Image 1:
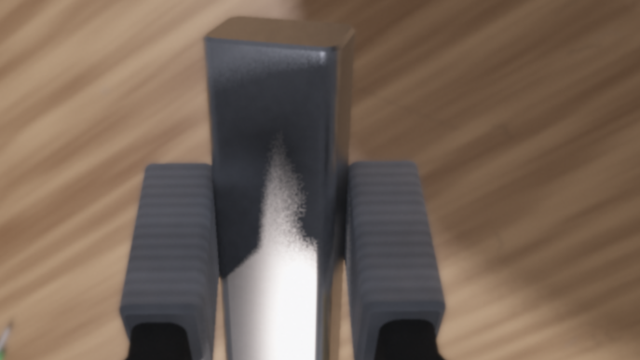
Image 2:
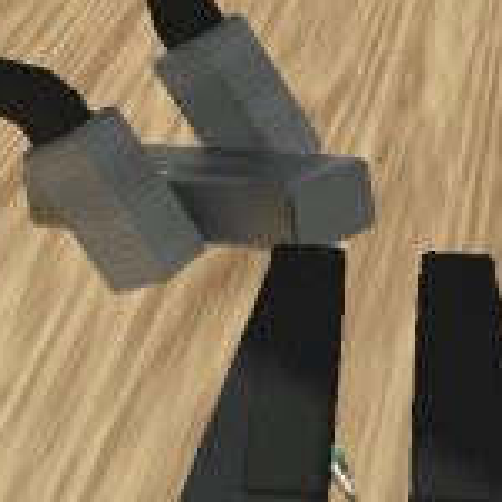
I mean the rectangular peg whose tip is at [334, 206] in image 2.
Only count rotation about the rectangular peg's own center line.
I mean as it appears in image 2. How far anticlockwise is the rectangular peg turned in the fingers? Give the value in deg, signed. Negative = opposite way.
-17.3

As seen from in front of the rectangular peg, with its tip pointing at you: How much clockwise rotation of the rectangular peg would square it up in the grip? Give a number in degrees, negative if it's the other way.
-17.3

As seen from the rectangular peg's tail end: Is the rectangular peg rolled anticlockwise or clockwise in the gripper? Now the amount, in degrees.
17.3 degrees anticlockwise

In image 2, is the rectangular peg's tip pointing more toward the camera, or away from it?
toward

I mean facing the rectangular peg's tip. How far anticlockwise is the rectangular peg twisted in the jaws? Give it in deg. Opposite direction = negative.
-17.3
